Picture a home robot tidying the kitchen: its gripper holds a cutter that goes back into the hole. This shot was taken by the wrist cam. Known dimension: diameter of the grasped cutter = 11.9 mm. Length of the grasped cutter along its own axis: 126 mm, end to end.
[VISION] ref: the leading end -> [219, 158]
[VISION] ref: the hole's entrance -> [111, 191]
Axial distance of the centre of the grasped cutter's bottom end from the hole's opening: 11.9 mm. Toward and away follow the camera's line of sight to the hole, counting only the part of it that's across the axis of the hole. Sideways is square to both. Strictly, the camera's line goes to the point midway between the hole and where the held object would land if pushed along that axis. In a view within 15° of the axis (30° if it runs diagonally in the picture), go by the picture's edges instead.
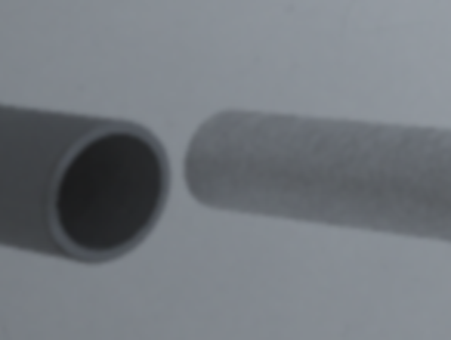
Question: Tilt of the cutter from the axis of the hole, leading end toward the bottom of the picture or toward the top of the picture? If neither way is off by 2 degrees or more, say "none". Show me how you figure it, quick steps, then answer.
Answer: Leading end at [219, 158]
30 mm back along its center line: [394, 178]
If it were straight, that would be at [391, 182]
The difference has a component of 4.6 px toward the top of the picture
At about 9.32 px/mm, that's 4.6 / 9.32 = 0.5 mm
Its tail end leans asin(0.5 / 30) = 1° that way, so its leading end points toward the bottom of the picture
Answer: none
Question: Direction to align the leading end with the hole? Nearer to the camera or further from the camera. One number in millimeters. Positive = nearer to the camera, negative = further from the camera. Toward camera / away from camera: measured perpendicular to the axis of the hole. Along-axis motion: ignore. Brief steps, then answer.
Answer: Leading end at [219, 158], hole at [111, 191]
Gap along the axis ≈ 11.9 mm
Pushed straight in, it lands at [158, 149]
Its miss has a component of 34.8 px further from the camera
Scale that way ≈ 6.99 px/mm
Offset = 34.8 / 6.99 = 5.0 mm
Answer: 5.0
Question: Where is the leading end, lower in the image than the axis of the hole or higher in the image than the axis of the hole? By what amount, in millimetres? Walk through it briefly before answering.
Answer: Leading end at [219, 158], hole at [111, 191]
Gap along the axis ≈ 11.9 mm
Pushed straight in, it lands at [158, 149]
Its miss has a component of 49.0 px toward the top of the picture
Scale that way ≈ 8.5 px/mm
Offset = 49.0 / 8.5 = 5.8 mm
Answer: 5.8 mm higher
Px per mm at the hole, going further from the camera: 7.2
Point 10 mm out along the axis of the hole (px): [161, 199]
